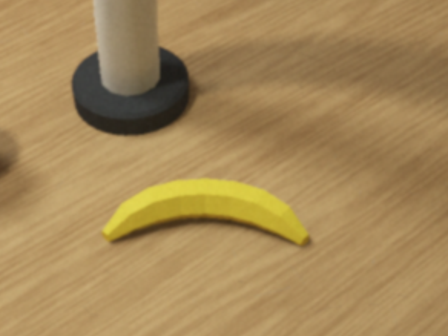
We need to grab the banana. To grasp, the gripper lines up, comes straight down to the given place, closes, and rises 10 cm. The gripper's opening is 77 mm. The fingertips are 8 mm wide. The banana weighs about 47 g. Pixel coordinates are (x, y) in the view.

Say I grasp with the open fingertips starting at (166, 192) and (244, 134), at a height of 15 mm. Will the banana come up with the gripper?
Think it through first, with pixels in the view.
Way in: a finger hits the banana at (169, 187).
Answer: No
